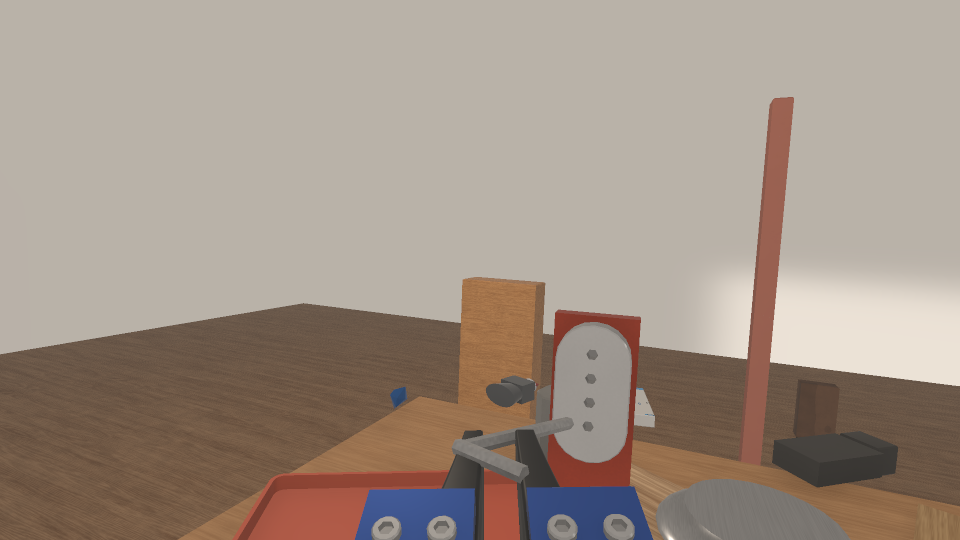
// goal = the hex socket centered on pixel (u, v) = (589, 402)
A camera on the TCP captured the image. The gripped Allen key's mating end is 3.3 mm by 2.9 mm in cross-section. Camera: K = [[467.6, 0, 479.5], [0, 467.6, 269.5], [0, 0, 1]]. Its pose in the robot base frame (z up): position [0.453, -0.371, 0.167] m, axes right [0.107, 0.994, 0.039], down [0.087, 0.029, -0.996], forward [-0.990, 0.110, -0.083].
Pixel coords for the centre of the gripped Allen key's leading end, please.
[569, 422]
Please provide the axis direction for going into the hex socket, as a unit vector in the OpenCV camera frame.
[0.31, -0.07, 0.95]
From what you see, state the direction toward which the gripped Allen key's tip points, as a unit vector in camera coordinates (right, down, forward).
[0.64, 0.13, 0.76]
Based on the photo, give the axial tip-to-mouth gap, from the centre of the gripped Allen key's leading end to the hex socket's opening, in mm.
28
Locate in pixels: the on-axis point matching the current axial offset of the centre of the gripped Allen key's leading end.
[579, 437]
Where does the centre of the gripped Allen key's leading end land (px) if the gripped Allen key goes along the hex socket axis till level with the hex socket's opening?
[580, 390]
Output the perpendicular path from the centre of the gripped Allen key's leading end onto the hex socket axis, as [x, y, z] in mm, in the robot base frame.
[1.3, 2.8, -3.6]
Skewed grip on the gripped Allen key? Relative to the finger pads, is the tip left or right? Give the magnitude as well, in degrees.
37.8° right
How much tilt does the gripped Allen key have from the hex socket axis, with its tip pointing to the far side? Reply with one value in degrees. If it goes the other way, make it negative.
4.7
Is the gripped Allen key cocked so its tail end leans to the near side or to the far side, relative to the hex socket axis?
near side
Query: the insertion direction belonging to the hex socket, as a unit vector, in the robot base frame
[-0.91, 0.41, 0.00]
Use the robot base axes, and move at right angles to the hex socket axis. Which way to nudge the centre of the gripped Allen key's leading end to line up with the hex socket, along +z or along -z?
-z
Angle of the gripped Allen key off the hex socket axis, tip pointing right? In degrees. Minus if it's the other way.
24.1
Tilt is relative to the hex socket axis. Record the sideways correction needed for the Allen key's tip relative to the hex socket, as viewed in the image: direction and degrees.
Left, 24.1°
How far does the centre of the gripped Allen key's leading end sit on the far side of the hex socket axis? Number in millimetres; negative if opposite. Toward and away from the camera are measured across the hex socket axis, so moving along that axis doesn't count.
-3
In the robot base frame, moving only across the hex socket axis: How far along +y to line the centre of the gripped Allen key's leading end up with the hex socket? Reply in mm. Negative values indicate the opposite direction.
3
